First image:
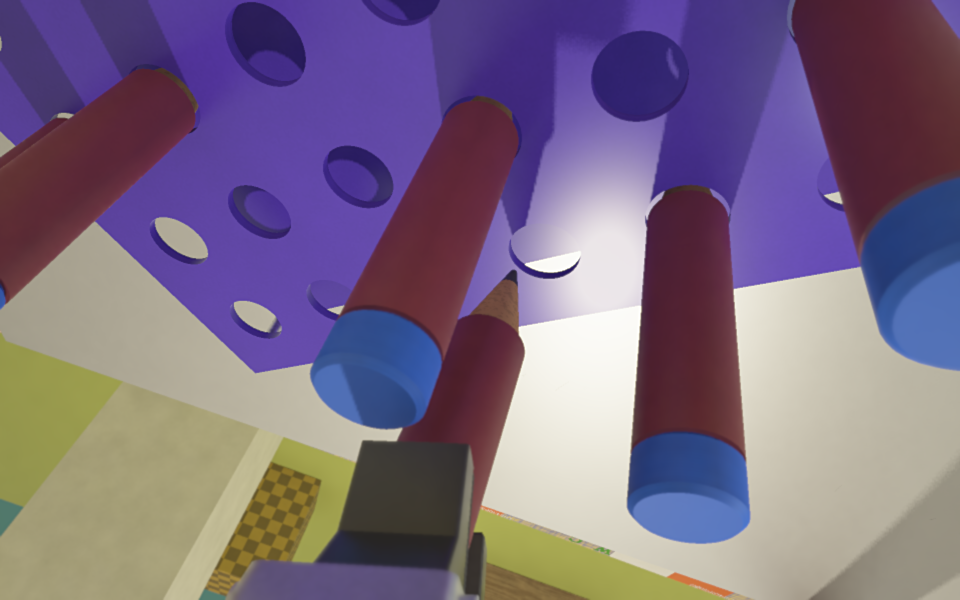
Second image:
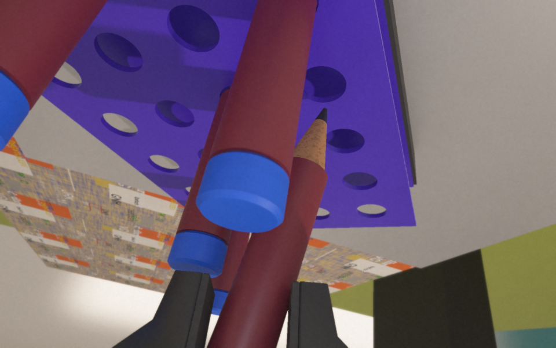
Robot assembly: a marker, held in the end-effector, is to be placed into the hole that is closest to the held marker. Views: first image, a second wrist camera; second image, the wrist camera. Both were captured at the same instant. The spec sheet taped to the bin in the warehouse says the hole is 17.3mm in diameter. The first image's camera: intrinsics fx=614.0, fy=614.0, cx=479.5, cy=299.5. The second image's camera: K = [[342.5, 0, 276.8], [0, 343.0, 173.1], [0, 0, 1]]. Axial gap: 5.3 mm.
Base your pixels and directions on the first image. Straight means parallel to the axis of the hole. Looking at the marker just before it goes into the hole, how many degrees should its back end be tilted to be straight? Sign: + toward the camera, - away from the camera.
-9.8°
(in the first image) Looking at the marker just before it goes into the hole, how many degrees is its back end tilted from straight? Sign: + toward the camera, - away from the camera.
+9.8°
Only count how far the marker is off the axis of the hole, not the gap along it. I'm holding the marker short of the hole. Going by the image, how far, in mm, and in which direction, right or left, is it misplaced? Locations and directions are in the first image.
5.7 mm, left
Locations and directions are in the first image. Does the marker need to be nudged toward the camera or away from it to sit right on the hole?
Toward it
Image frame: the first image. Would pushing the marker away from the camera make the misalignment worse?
Yes
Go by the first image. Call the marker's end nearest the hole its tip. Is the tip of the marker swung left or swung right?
It's swung right.
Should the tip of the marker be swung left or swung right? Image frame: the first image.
It should be swung left.
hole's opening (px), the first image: (544, 252)
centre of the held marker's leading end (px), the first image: (513, 272)
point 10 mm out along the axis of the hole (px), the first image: (537, 281)
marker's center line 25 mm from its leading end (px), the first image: (489, 336)
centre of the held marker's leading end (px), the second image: (325, 109)
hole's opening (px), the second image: (321, 85)
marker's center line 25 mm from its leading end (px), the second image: (306, 164)
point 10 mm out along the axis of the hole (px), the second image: (319, 106)
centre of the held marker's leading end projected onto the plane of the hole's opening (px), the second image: (326, 98)
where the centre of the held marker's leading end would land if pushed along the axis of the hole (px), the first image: (518, 257)
